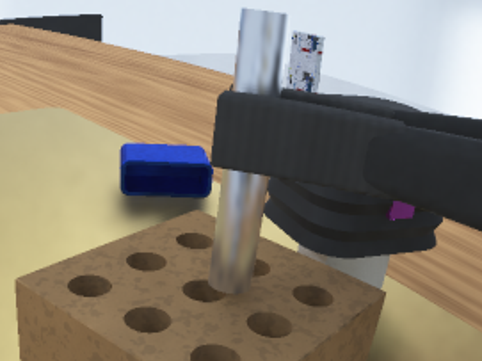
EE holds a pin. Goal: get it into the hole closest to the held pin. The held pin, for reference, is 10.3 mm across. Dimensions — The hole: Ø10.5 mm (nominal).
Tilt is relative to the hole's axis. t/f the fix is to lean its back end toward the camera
true
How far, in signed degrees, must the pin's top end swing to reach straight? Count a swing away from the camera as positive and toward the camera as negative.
-4°
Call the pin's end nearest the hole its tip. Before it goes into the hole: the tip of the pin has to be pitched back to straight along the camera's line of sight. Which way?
Away from the lens
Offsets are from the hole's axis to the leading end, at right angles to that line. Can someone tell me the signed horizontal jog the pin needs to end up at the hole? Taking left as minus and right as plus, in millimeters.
-5.8 mm
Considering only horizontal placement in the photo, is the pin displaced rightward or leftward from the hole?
It's displaced rightward.
